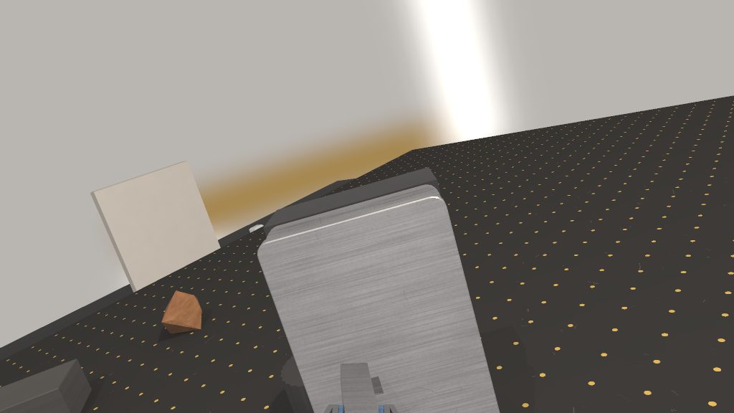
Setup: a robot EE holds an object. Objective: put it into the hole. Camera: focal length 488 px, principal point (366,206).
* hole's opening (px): (368,388)
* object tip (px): (353,372)
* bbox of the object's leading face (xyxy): [340, 362, 367, 383]
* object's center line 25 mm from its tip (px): (359,407)
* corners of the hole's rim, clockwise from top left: (352,382), (378,376), (383,393), (358,399)
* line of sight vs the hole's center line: 34°
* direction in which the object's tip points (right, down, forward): [-0.09, -0.07, 0.99]
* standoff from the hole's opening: 10.3 mm
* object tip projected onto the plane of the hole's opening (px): (354,356)
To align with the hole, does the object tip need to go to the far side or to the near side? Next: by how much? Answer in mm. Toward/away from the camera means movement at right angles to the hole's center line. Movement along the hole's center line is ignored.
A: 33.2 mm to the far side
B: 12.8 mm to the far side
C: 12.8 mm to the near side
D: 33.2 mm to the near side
B
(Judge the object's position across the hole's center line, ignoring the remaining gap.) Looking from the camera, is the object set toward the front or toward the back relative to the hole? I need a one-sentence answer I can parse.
It is set toward the front.
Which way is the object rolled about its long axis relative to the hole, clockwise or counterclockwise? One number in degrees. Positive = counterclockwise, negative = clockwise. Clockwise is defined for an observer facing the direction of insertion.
-16
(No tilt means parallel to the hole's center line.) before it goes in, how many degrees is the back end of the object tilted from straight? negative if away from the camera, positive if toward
+10°
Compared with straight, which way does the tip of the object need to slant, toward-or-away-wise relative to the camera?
Toward the camera
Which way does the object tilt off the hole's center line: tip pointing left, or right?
left
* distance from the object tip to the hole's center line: 13.9 mm
